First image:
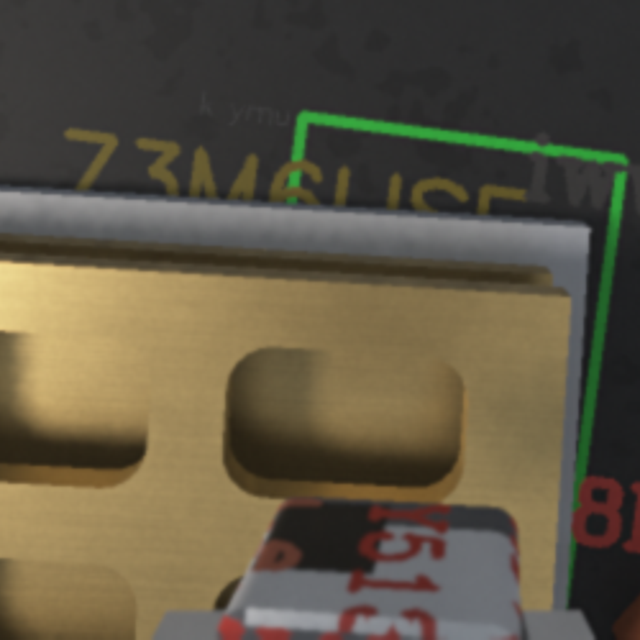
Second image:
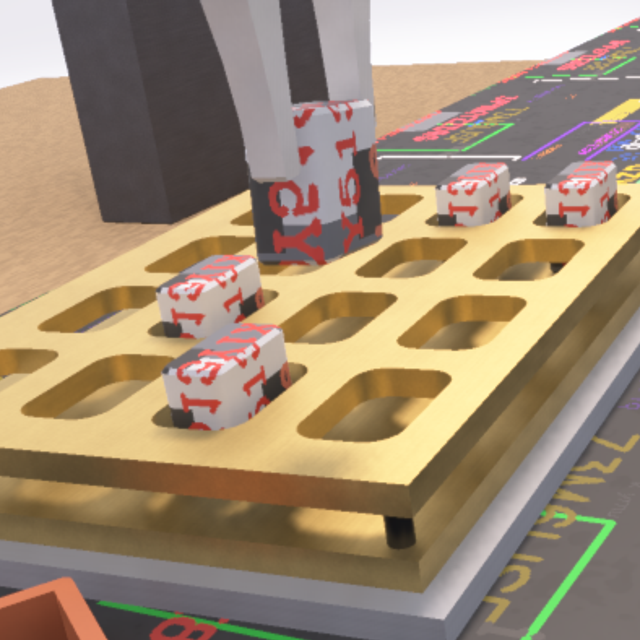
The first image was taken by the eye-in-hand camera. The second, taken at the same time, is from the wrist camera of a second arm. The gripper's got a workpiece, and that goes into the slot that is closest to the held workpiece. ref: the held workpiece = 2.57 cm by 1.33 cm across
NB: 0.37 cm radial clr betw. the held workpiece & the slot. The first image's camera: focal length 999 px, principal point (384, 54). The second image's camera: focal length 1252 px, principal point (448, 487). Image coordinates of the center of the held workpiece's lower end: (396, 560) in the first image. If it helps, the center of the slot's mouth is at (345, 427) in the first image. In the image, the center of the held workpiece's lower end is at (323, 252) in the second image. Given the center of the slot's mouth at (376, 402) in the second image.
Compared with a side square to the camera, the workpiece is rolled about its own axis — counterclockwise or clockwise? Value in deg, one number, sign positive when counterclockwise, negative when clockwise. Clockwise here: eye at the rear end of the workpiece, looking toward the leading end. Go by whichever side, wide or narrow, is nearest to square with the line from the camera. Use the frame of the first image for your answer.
12.3
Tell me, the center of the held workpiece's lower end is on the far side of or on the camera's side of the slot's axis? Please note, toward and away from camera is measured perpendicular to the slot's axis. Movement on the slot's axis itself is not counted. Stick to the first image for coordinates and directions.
far side
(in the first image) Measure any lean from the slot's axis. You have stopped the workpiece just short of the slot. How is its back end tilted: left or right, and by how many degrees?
Left, 7.4°
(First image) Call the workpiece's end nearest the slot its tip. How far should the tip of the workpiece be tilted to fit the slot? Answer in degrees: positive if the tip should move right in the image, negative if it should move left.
-7.4°
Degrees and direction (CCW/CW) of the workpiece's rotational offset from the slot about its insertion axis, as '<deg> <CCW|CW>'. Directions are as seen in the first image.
3.6 CCW
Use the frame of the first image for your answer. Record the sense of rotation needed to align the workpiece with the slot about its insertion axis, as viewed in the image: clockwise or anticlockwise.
clockwise
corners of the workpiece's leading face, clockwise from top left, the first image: (286, 500), (509, 512), (509, 621), (285, 606)
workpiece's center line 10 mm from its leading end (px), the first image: (385, 611)
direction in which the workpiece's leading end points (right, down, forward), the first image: [0.12, 0.01, 0.99]
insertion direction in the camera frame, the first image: [-0.01, 0.00, 1.00]
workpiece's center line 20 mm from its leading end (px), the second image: (311, 129)
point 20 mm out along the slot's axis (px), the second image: (361, 298)
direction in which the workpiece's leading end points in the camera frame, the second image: [0.06, 0.94, 0.34]
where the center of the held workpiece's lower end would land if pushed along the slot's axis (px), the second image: (348, 416)
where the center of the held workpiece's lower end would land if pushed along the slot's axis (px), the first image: (391, 448)
